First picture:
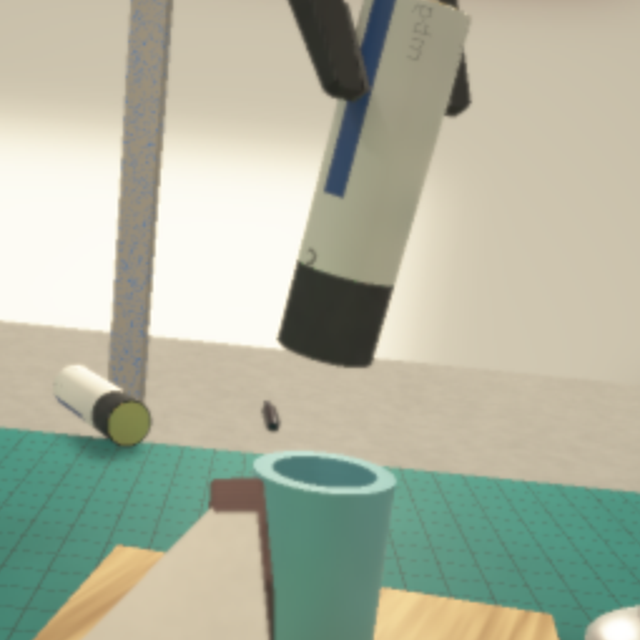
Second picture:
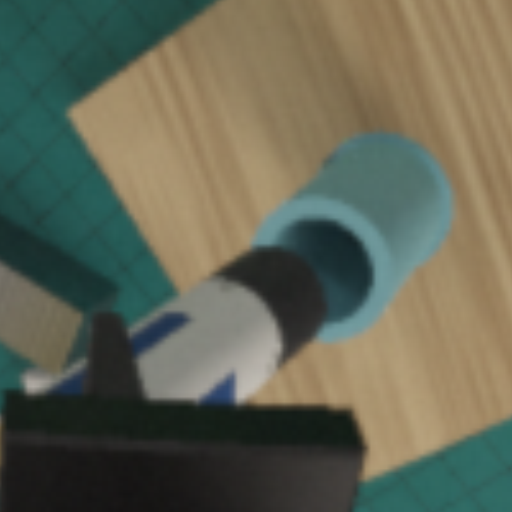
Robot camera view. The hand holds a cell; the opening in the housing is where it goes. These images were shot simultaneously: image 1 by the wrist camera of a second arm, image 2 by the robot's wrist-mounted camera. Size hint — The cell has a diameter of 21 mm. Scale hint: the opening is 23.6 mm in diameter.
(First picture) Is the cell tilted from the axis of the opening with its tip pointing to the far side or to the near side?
far side
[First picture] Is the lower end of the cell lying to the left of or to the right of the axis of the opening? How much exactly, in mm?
left, 3.2 mm
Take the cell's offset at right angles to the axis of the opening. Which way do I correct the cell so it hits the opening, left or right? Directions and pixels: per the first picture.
right
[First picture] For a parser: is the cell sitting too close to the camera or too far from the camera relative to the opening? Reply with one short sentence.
It is too close to the camera.
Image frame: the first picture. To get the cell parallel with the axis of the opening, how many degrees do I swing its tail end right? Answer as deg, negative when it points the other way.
-8
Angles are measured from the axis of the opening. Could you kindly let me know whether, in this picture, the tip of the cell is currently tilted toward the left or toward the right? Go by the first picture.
The tip is tilted toward the left.
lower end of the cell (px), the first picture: (323, 352)
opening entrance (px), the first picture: (324, 471)
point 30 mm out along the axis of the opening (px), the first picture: (340, 337)
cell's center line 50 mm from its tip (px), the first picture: (389, 111)
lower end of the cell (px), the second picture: (277, 296)
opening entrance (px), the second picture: (319, 271)
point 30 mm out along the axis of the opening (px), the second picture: (268, 324)
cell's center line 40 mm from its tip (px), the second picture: (155, 389)
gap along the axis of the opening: 26.8 mm
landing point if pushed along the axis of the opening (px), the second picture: (322, 251)
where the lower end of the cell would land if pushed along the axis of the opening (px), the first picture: (309, 473)
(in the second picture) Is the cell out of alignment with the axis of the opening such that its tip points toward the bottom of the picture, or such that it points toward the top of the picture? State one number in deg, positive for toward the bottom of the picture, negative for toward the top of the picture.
-4
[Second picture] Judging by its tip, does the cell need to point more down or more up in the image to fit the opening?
down
